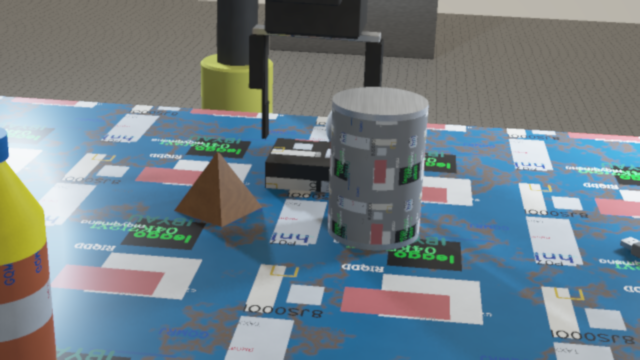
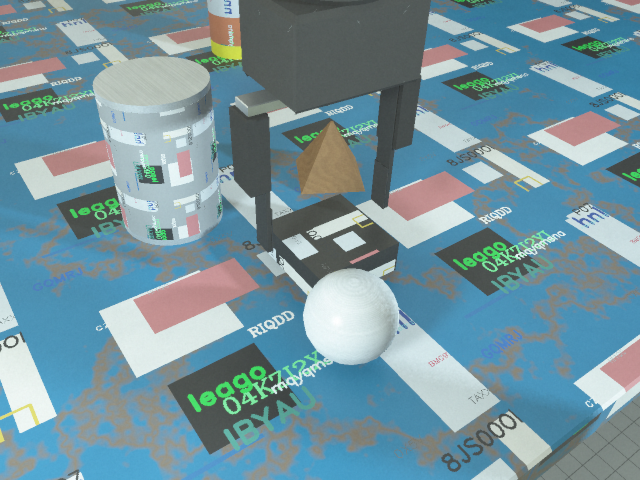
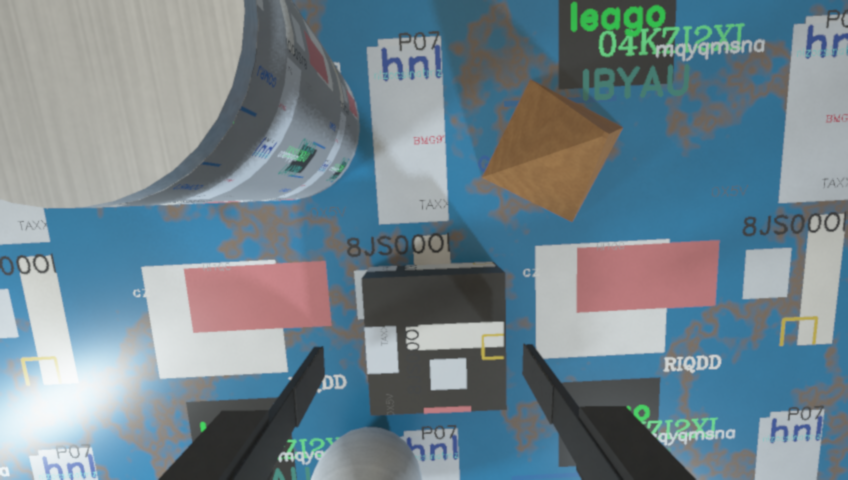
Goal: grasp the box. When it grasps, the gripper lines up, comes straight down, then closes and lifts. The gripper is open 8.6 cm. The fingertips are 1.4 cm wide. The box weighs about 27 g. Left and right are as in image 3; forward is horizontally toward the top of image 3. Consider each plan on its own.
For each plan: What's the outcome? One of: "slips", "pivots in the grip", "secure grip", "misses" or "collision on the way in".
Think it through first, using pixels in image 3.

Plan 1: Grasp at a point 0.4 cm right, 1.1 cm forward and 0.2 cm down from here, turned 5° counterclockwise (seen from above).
Open fingertips: [334, 344] and [531, 324]
Their height above the table: 3.4 cm
Way in: clear.
Between the pads: nothing. They close 0.9 cm short of it.
Answer: misses

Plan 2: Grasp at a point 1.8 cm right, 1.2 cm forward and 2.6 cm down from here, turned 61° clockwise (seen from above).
Open fingertips: [416, 239] and [498, 382]
Their height above the table: 1.0 cm
Way in: a finger hits the box at [506, 398].
Answer: collision on the way in

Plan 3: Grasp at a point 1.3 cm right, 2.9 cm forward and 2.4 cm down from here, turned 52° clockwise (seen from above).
Open fingertips: [394, 213] and [501, 346]
Their height above the table: 1.1 cm
Way in: a finger hits the box at [505, 359].
Answer: collision on the way in
